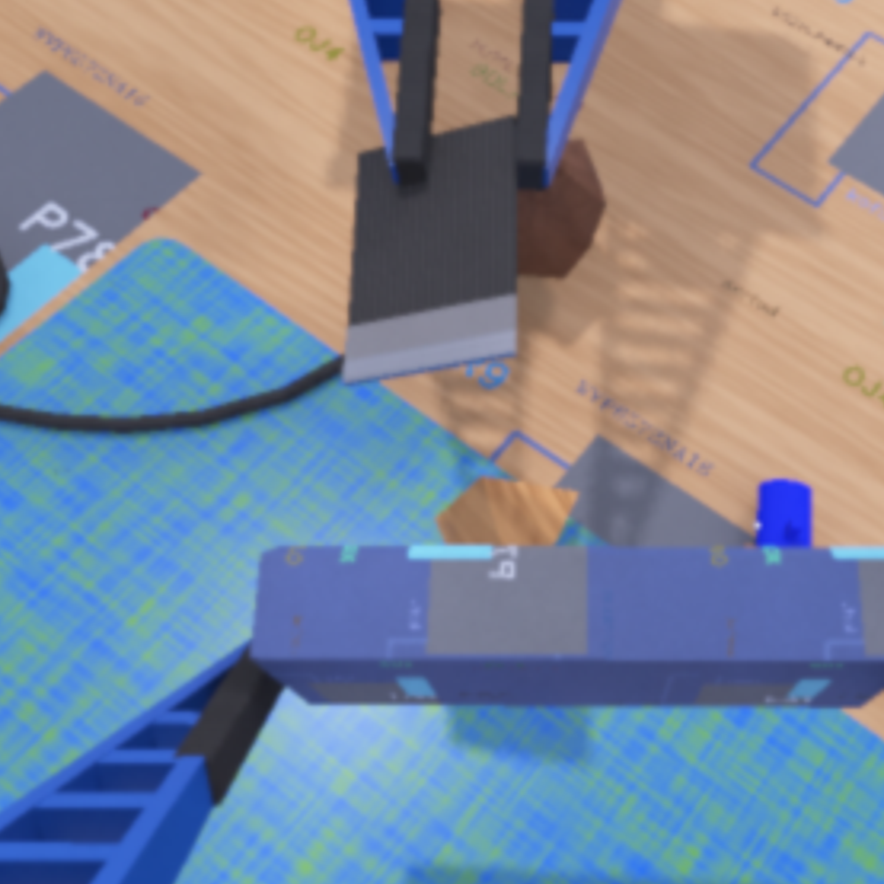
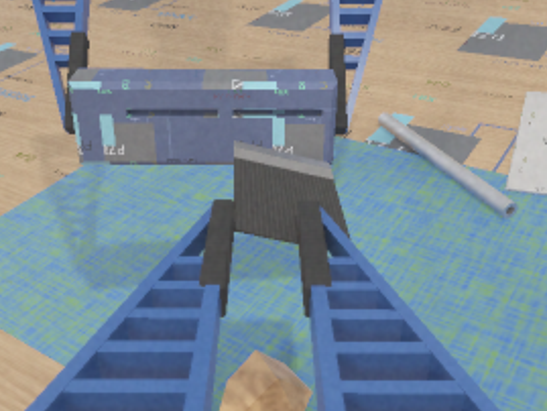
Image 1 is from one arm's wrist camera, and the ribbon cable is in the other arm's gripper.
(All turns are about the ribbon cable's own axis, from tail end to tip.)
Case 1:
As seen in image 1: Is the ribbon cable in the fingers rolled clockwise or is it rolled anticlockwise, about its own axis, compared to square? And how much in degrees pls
15 degrees anticlockwise

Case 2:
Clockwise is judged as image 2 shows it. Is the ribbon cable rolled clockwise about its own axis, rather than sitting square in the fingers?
yes

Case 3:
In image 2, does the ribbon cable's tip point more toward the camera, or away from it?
away
